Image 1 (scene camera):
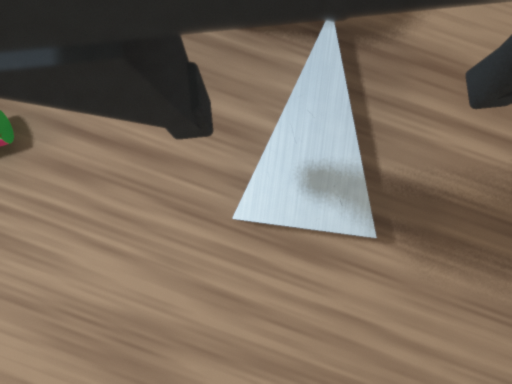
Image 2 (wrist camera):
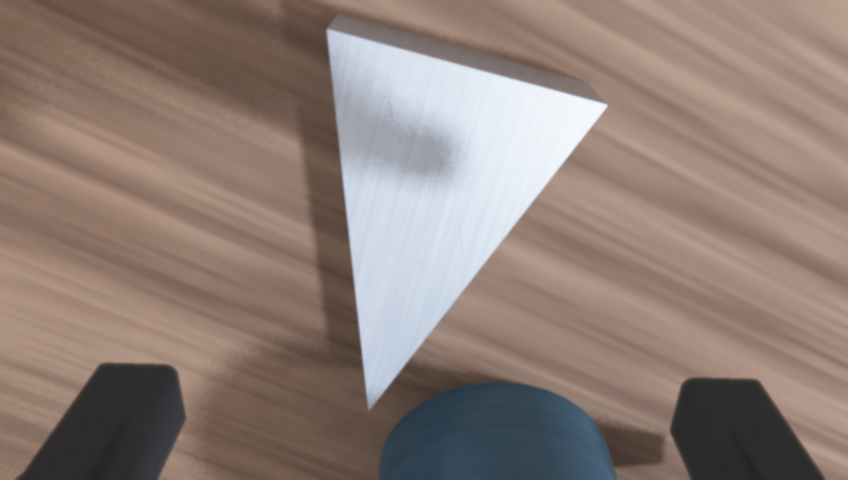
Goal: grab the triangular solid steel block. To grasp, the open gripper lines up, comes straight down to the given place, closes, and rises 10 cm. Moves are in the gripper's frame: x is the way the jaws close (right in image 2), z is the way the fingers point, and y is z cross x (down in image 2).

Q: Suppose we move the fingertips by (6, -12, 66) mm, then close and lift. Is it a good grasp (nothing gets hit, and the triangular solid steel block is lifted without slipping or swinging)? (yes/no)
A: yes

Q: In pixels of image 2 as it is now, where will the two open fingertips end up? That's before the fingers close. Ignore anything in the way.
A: (299, 155) and (614, 163)
